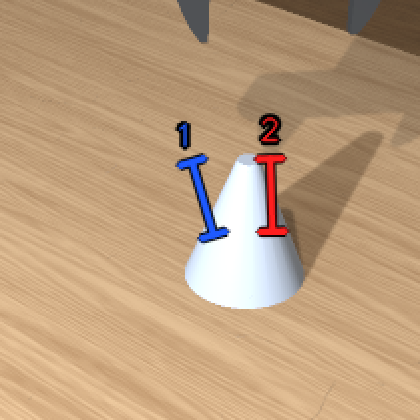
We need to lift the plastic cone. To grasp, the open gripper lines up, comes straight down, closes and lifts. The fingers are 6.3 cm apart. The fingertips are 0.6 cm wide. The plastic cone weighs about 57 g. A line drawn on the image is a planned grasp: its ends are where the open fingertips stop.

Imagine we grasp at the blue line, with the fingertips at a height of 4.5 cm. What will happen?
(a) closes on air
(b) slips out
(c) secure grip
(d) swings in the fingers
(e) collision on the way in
a
